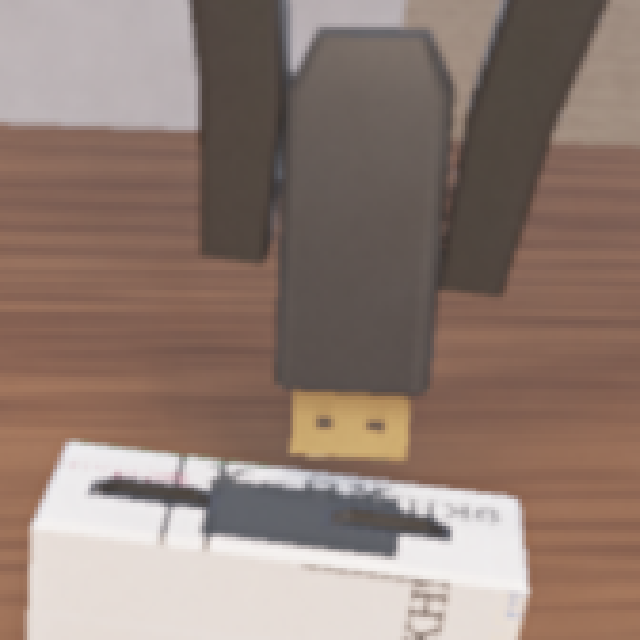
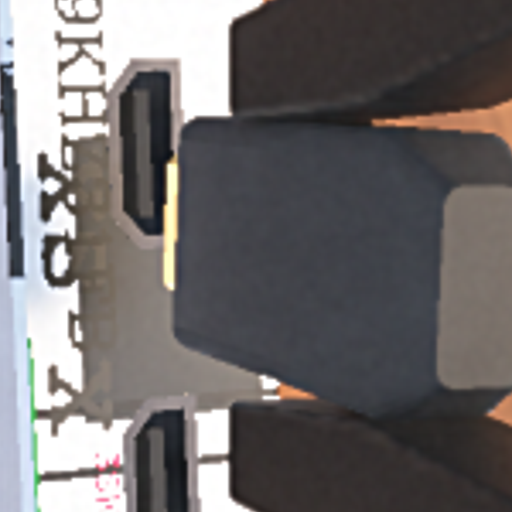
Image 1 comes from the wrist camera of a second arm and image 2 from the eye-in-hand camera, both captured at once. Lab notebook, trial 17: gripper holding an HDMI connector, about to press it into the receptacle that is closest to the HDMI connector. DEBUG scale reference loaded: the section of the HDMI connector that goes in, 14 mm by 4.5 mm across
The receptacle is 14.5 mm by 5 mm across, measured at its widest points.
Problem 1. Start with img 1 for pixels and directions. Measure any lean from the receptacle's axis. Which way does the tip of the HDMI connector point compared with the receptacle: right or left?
Right
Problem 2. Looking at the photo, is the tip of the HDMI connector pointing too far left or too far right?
It's pointing too far right.
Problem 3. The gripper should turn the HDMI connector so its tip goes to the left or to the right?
So the tip goes to the left.
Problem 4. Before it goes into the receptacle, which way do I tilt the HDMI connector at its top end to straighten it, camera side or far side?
Camera side
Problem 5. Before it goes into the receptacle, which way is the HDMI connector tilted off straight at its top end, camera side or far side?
Far side
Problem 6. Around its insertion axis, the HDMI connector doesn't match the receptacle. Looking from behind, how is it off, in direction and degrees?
Clockwise by 3°
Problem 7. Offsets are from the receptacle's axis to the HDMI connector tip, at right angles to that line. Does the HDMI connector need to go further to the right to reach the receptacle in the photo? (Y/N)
Y
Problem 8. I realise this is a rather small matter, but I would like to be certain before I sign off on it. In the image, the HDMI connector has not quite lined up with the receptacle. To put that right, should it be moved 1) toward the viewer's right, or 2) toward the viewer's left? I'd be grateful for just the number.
1
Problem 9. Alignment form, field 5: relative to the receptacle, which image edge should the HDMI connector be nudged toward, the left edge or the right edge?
Right edge
